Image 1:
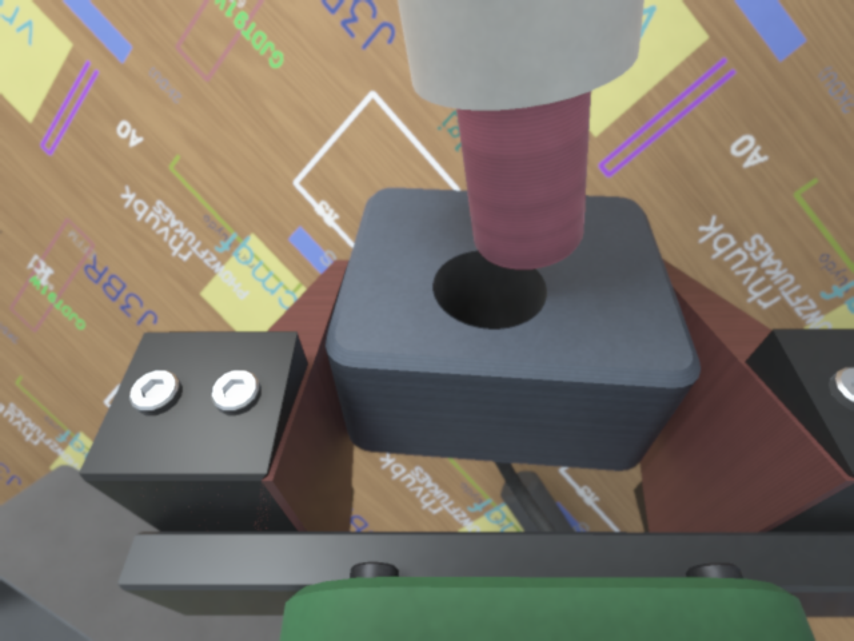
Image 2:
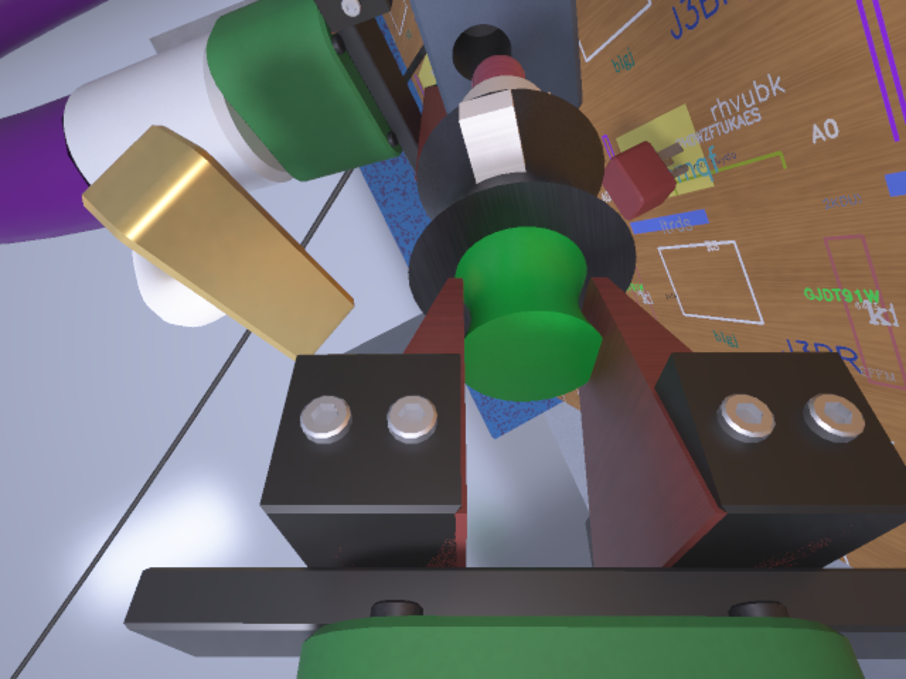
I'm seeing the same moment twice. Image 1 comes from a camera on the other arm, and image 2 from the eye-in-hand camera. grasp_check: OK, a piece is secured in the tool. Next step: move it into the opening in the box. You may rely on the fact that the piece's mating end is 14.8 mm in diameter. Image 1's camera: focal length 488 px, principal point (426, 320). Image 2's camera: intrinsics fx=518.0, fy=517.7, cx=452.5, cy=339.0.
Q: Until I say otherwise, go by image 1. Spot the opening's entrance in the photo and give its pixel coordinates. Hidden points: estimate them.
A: (489, 286)

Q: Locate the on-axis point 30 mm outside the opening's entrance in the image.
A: (515, 68)

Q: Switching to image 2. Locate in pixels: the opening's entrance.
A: (481, 54)

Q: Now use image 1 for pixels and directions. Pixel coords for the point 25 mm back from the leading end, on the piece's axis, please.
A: (519, 38)

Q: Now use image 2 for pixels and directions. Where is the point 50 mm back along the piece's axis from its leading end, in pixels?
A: (510, 188)

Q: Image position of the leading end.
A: (498, 82)

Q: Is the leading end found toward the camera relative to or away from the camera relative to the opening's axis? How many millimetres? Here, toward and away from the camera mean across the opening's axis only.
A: away, 4.2 mm

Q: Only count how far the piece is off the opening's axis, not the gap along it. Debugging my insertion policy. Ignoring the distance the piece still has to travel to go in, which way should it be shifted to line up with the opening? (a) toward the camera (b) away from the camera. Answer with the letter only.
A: a

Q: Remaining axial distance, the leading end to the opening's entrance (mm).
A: 6.8 mm

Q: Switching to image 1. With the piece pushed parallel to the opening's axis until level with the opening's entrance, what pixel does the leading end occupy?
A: (520, 272)

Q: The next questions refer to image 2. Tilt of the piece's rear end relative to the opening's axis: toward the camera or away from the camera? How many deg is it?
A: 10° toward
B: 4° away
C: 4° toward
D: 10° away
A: A

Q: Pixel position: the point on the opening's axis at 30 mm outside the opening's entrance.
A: (486, 127)

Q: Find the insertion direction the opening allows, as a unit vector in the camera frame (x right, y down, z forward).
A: [-0.01, -0.87, 0.49]

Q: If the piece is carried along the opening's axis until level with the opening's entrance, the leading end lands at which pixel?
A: (497, 67)

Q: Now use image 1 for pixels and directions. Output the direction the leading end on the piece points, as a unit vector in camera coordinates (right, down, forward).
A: [0.18, 0.70, 0.70]

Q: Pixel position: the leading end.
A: (527, 236)

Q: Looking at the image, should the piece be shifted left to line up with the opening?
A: Yes
